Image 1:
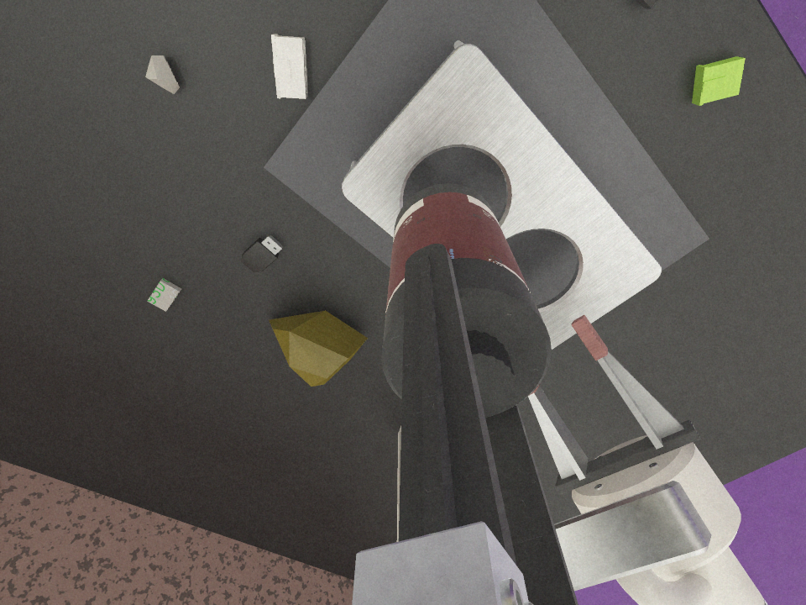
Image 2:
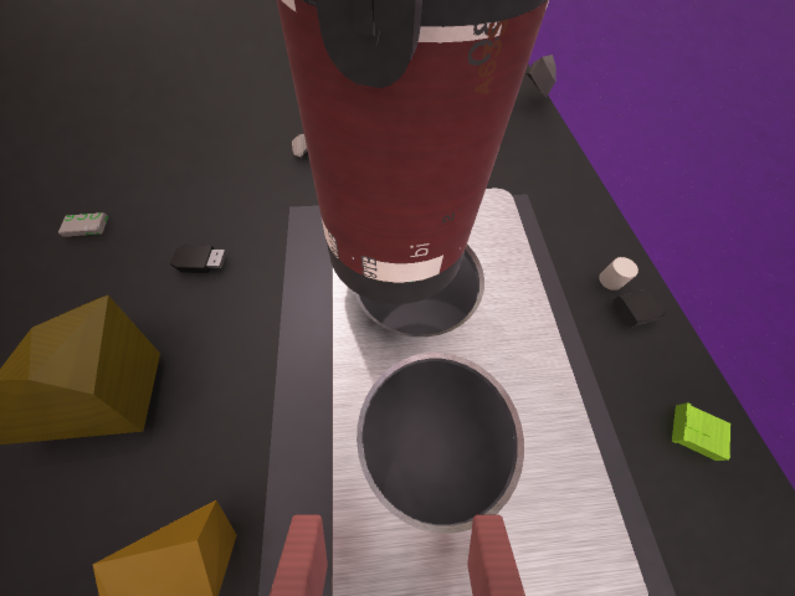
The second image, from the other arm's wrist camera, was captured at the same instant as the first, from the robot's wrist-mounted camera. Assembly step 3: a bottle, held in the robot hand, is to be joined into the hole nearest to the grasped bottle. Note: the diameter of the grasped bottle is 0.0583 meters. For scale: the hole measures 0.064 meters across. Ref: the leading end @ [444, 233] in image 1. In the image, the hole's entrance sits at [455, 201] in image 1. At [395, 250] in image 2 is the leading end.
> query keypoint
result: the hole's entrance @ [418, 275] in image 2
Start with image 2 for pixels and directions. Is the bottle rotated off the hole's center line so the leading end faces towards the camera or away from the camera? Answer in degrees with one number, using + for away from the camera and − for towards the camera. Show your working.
If it were straight, the bottle would be seen about 36° from end-on
It's seen about 40° from end-on
Its back end leans 40 - 36 = 4° away from the camera, so its leading end points towards the camera
=> -4
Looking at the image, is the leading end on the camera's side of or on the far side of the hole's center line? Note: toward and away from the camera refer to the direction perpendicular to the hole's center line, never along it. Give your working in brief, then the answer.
Image 2: leading end at [395, 250], hole at [418, 275]
Image 1: leading end at [444, 233], hole at [455, 201]
Let g be the gap along the axis, d the offset away from image 2's camera, and s the offset to the right in image 2
s ≈ -11.7 mm
In image 2 it looks 9.7 mm out along the axis: 0.53 g + 0.84 d + 0.05 s = 9.7
In image 1 it looks 15.1 mm out along the axis: 0.39 g - 0.87 d - 0.3 s = 15.1
Solving: g = 23.7 mm, d = -2.7 mm
=> Camera's side
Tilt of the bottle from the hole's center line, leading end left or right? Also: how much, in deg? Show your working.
Leading end at [395, 250]
50 mm back along its center line: [401, 149]
If it were straight, that would be at [398, 155]
The difference has a component of 3.0 px right
At about 3.14 px/mm, that's 3.0 / 3.14 = 1.0 mm
Its back end leans asin(1.0 / 50) = 1° that way, so its leading end points left
=> Left, 1 deg
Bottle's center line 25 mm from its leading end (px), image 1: [447, 251]
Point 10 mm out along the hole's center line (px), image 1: [457, 208]
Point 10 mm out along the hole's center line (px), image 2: [419, 264]
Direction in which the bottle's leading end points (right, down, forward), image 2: [-0.04, 0.52, 0.85]
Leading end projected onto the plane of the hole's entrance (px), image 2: [395, 277]
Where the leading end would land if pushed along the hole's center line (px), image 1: [441, 216]
